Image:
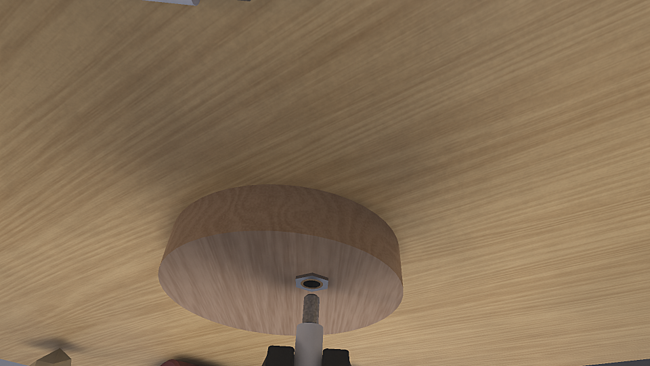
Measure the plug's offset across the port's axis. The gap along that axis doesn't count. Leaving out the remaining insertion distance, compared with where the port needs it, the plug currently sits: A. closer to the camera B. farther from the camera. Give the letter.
B
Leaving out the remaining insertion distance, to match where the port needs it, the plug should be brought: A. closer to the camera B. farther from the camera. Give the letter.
A
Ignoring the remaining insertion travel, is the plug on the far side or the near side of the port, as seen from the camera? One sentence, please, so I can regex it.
It is on the far side.
